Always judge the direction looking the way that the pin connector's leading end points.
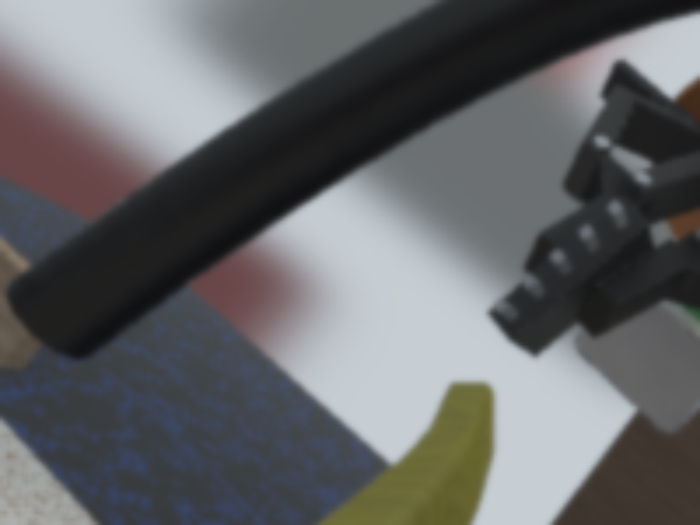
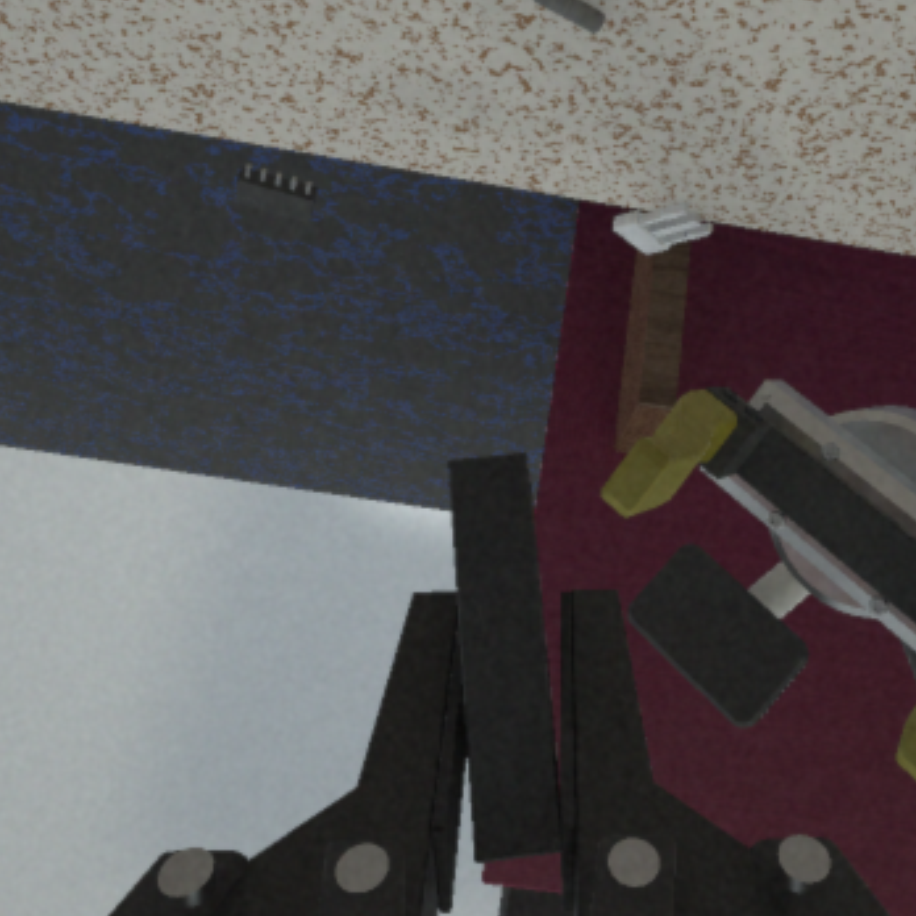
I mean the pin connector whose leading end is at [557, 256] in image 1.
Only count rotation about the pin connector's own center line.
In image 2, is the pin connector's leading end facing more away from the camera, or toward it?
Away
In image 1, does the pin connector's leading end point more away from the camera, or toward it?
Toward
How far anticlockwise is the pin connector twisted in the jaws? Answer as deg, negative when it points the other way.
6
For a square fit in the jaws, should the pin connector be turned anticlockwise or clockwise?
Clockwise
